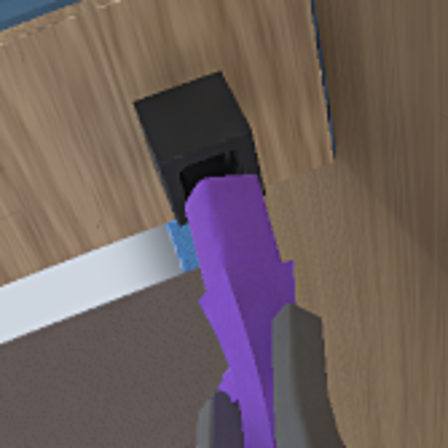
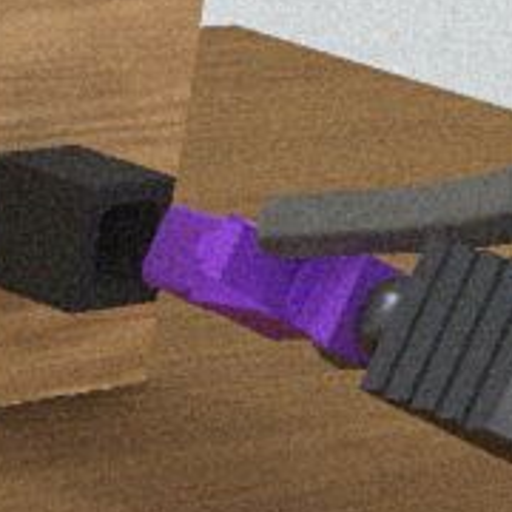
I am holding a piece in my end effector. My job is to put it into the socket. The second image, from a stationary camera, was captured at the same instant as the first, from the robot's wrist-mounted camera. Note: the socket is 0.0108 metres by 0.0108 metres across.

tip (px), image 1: (220, 190)
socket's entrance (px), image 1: (214, 180)
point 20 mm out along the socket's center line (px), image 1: (253, 266)
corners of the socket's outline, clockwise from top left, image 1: (176, 169), (239, 146), (250, 191), (190, 213)
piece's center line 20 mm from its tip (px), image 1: (252, 307)
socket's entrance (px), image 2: (125, 246)
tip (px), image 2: (185, 254)
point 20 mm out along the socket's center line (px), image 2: (252, 290)
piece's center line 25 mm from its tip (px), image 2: (294, 290)
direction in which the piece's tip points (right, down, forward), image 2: [-0.37, -0.19, 0.91]
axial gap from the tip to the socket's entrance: 6 mm
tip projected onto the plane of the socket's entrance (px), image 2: (146, 241)
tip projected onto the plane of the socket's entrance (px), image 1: (208, 165)

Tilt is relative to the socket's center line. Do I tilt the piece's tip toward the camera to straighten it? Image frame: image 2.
Yes.

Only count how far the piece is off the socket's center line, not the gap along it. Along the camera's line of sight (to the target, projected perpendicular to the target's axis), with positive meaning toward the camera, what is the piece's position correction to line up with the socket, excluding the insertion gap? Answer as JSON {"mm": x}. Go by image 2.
{"mm": 4}

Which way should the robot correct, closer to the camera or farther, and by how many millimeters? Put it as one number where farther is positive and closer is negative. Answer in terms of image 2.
-4 mm

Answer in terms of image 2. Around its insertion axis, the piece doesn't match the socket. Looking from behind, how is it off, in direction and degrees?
Clockwise by 24°

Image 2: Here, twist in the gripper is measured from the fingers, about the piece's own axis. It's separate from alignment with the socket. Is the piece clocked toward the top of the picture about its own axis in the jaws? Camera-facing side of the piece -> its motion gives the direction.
no

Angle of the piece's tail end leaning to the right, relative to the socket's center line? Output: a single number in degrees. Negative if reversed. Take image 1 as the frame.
-9
